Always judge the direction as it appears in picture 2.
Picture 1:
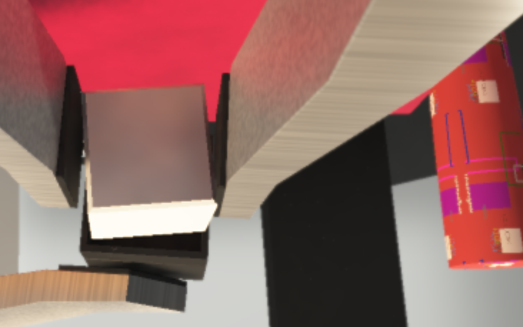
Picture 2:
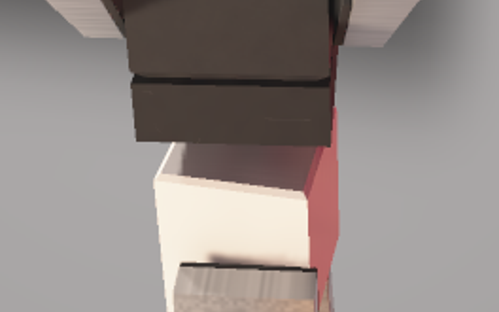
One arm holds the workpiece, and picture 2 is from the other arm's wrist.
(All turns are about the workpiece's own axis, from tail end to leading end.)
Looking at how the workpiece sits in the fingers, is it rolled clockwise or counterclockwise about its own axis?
Clockwise
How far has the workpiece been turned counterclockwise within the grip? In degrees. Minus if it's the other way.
-8
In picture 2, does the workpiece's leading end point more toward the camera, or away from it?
Toward
